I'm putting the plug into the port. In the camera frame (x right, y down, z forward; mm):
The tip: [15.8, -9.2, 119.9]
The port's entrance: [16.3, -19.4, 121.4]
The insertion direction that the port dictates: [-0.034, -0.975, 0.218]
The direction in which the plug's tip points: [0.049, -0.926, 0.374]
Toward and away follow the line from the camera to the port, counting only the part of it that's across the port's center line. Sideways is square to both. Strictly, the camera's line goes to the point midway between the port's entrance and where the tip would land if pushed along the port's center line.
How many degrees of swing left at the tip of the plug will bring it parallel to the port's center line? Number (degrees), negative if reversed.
3
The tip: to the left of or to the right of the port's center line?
left
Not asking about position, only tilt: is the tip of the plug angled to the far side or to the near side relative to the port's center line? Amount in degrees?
far side, 10°
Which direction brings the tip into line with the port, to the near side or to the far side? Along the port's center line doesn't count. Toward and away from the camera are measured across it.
near side
